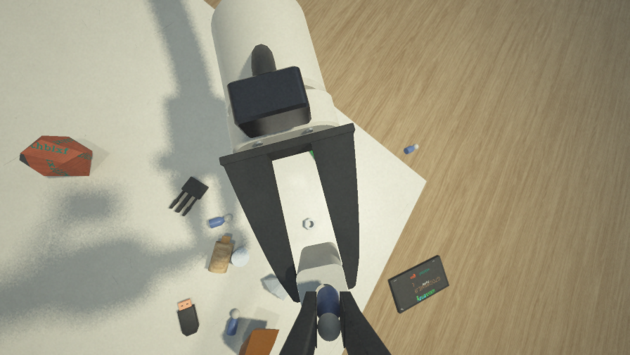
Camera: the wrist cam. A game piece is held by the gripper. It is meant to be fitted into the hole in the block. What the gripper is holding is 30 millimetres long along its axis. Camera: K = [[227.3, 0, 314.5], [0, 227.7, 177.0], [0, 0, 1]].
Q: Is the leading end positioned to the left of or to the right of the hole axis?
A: right

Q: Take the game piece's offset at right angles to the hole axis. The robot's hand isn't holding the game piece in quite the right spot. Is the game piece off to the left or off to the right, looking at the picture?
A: It's off to the right.

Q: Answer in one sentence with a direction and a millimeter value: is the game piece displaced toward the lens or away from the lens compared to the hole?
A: It is displaced 3.1 mm toward the lens.

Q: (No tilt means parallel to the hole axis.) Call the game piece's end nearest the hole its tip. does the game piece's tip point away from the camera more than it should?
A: no

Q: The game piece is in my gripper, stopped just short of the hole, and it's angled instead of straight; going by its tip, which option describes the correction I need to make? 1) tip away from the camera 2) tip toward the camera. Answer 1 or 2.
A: 1

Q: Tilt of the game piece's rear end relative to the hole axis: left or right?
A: left
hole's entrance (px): (325, 294)
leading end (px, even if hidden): (327, 296)
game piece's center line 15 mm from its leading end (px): (328, 313)
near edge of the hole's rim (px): (324, 283)
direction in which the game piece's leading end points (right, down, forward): [0.04, -0.08, 1.00]
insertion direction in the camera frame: [0.00, -0.02, 1.00]
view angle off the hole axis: 28°
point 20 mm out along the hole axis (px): (327, 314)
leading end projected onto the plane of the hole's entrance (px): (327, 289)
